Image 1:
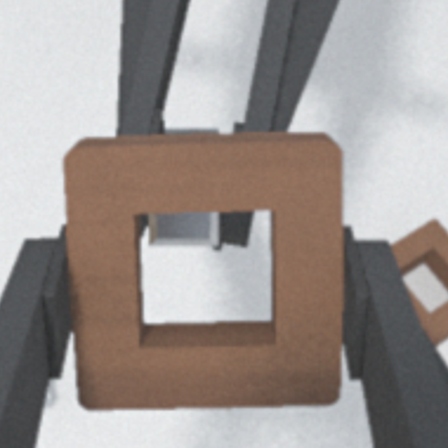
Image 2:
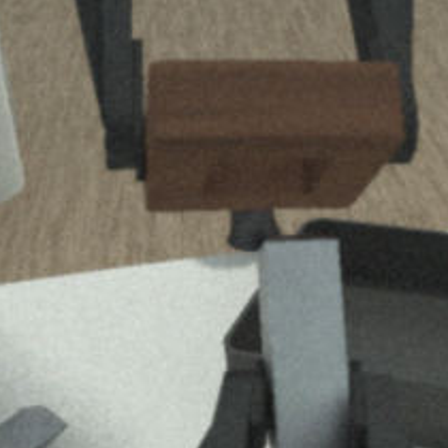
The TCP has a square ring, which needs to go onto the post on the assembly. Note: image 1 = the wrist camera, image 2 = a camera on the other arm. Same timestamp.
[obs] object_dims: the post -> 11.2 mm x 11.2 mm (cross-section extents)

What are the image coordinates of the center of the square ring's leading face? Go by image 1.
(206, 259)
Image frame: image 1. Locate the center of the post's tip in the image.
(183, 212)
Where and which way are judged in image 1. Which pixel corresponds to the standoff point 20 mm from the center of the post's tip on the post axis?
(181, 229)
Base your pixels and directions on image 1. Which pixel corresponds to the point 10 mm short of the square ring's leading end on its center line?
(206, 276)
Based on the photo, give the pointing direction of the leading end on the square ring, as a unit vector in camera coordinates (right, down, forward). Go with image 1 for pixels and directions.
[0.02, -0.31, 0.95]
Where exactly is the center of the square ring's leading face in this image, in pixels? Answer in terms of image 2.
(264, 177)
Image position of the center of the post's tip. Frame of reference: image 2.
(295, 239)
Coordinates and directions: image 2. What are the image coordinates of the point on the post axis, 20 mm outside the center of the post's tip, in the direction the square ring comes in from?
(286, 117)
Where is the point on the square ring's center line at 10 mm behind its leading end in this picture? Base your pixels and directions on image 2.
(260, 121)
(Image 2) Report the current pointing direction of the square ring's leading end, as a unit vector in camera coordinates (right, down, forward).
[0.07, 1.00, -0.06]
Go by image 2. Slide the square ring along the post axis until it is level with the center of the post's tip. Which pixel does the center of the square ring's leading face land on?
(268, 246)
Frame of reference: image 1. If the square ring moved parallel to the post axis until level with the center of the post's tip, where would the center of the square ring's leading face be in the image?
(205, 247)
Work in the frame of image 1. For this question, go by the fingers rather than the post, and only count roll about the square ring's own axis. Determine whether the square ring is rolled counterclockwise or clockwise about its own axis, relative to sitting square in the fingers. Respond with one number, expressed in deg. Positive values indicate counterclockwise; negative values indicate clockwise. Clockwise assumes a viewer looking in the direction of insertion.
2
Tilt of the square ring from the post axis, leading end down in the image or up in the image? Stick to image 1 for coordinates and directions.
up
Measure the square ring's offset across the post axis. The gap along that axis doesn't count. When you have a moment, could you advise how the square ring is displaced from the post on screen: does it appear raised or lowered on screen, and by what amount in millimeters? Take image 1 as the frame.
Lowered, 5.7 mm
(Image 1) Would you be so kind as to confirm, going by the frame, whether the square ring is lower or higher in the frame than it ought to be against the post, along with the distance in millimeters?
Lower, 5.7 mm
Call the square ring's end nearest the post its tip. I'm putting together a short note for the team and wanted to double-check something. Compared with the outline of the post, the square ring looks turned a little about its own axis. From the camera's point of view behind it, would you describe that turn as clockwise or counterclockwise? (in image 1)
Counterclockwise
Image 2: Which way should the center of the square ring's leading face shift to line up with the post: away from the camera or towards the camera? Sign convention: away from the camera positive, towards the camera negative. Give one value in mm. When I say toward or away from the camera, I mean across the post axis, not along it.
-5.1
